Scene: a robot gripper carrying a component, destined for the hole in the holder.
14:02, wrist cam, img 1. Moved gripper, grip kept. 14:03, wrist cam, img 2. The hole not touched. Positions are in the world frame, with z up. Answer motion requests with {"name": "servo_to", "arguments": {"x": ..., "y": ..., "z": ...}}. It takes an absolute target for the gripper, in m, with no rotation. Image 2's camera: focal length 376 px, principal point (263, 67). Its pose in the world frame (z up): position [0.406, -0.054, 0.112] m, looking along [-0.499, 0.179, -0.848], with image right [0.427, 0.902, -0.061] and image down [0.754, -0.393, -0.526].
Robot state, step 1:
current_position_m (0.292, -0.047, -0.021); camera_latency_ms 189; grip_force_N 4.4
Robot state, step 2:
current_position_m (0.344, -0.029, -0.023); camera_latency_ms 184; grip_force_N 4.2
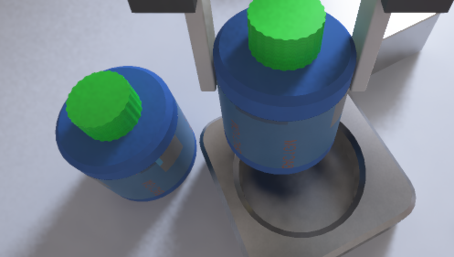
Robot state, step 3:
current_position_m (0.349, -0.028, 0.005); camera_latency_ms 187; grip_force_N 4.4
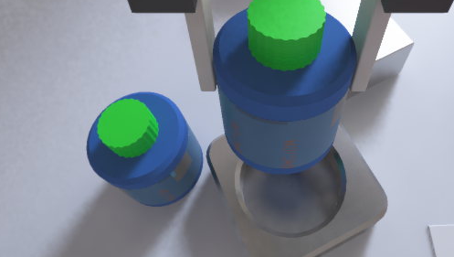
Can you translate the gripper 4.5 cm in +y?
{"name": "servo_to", "arguments": {"x": 0.349, "y": 0.017, "z": 0.005}}
